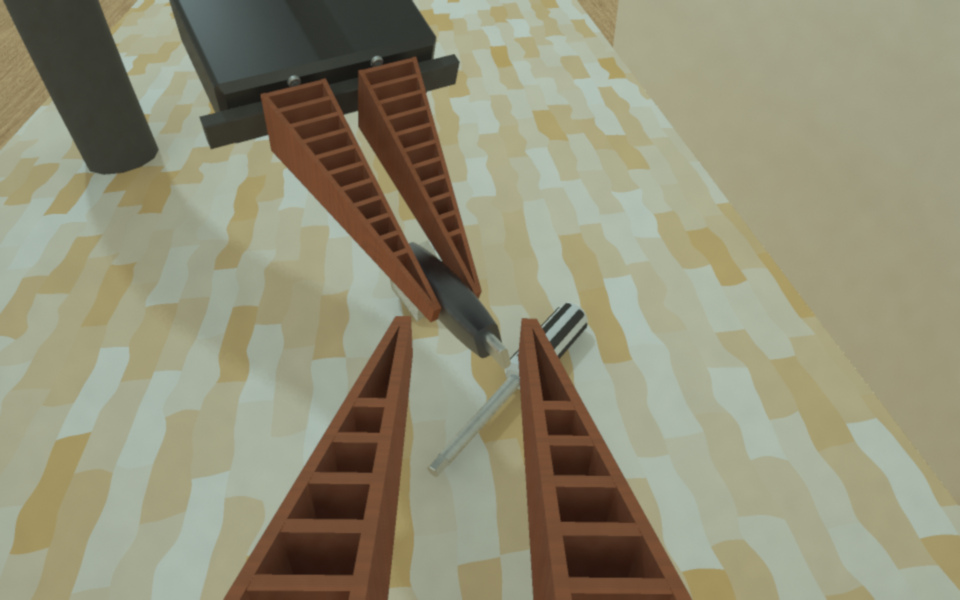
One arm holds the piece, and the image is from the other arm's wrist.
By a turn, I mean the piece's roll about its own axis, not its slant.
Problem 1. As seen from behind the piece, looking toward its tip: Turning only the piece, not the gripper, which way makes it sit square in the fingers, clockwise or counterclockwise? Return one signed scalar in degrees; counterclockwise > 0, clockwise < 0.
7
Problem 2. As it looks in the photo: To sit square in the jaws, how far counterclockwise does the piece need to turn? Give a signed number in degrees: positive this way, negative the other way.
-7
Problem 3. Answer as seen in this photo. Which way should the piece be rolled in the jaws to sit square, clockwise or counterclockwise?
clockwise
